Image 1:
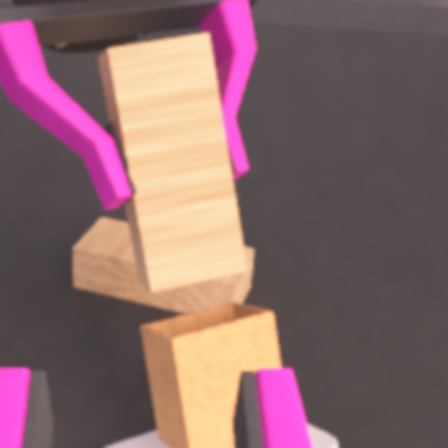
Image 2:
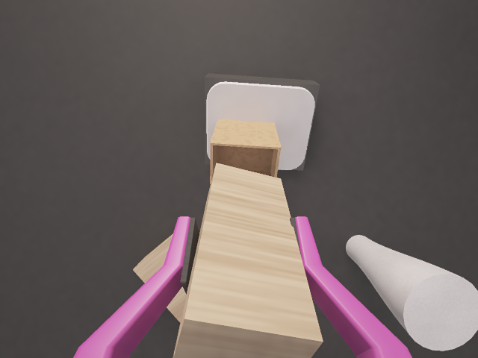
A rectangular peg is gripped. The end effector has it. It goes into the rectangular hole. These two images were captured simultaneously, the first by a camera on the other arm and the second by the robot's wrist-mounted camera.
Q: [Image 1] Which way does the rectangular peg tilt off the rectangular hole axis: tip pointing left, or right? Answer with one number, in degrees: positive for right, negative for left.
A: 1

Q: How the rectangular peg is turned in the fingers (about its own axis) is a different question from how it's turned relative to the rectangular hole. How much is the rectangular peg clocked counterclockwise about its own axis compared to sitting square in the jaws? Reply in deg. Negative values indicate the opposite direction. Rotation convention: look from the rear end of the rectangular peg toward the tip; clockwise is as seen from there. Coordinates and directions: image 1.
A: -16

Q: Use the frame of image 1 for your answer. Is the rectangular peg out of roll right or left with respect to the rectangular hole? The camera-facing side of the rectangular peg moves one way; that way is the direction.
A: Left

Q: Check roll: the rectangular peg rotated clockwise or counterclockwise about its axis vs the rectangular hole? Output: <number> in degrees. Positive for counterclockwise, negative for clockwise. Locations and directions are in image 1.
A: -12

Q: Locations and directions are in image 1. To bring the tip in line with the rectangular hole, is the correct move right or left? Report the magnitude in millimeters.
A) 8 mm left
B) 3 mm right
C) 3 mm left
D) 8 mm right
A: B

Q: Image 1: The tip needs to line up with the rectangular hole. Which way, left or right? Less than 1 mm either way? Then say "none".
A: Right

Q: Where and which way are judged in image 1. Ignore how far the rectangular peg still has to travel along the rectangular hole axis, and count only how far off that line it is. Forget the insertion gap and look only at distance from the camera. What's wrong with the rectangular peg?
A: Too far from the camera.

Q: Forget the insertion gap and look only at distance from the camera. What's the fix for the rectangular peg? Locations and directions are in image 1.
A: Move it toward the camera.
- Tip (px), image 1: [191, 276]
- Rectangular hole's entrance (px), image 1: [205, 318]
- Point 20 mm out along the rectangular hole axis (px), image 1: [196, 263]
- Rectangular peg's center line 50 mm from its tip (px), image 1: [167, 136]
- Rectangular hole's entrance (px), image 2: [244, 166]
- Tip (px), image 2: [243, 188]
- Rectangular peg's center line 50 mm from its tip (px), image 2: [243, 261]
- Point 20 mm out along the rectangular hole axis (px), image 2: [243, 184]
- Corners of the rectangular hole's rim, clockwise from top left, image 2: [212, 145], [278, 149], [273, 186], [212, 182]
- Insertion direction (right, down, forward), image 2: [0.02, -0.48, 0.88]
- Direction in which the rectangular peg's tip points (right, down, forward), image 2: [0.00, -0.48, 0.88]
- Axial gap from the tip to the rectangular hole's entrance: 15 mm
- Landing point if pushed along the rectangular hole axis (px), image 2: [243, 175]
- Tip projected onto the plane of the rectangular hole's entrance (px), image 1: [197, 316]

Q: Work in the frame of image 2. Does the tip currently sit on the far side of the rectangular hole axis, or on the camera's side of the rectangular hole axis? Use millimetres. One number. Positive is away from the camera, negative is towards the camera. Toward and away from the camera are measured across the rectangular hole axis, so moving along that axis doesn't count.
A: 6
